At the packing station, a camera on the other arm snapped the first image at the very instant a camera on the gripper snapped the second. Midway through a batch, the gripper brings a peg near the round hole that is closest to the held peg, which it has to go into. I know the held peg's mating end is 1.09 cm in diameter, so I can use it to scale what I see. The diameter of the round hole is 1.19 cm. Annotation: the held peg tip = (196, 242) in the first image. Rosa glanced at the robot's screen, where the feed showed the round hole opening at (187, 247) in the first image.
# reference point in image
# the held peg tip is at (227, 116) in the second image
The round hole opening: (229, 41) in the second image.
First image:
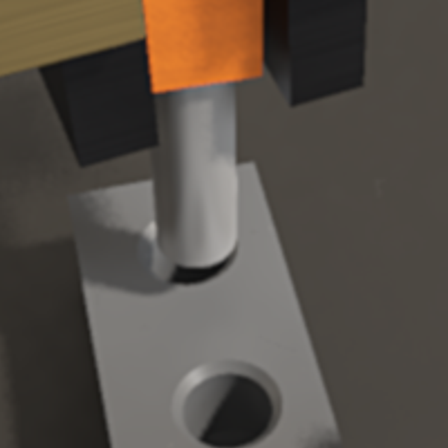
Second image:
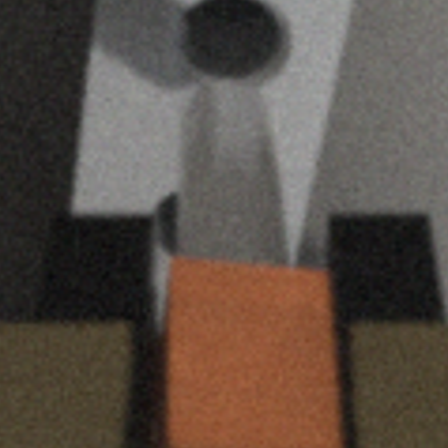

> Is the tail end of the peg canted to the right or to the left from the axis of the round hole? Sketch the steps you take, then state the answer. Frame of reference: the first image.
Tip at (196, 242)
30 mm back along its center line: (189, 76)
If it were straight, that would be at (181, 78)
The difference has a component of 8.3 px to the right
At about 8.31 px/mm, that's 8.3 / 8.31 = 1.0 mm
Its tail end leans asin(1.0 / 30) = 2° that way, so its tip points to the left
Final answer: Right

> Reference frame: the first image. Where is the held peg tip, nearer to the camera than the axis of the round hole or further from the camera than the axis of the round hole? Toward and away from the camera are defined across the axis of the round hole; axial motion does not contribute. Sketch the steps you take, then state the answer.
The first image: tip at (196, 242), round hole at (187, 247)
The second image: tip at (227, 116), round hole at (229, 41)
Let g be the gap along the axis, d the offset away from the first image's camera, and s the offset to the right in the first image
s ≈ 1.3 mm
In the first image it looks 0.6 mm out along the axis: 0.66 g + 0.75 d = 0.6
In the second image it looks 8.5 mm out along the axis: 0.52 g - 0.83 d + 0.22 s = 8.5
Solving: g = 7.1 mm, d = -5.4 mm
Final answer: Nearer

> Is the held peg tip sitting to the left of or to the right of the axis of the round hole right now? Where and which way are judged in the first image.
Right

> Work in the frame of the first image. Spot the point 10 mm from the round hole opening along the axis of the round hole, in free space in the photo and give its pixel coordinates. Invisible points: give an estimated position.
(182, 199)

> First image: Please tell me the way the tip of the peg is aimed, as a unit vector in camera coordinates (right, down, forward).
[-0.01, 0.68, 0.74]

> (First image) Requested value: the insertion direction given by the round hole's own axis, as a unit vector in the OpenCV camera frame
[0.02, 0.67, 0.74]

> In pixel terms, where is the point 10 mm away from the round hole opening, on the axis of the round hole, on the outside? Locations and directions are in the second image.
(228, 89)

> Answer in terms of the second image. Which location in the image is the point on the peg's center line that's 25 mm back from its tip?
(234, 257)

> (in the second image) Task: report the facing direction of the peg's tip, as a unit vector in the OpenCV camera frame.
[-0.03, -0.55, 0.83]

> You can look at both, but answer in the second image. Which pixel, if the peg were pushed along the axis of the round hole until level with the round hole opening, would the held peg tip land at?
(227, 82)

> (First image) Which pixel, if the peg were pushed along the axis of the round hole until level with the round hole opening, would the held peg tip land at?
(199, 275)
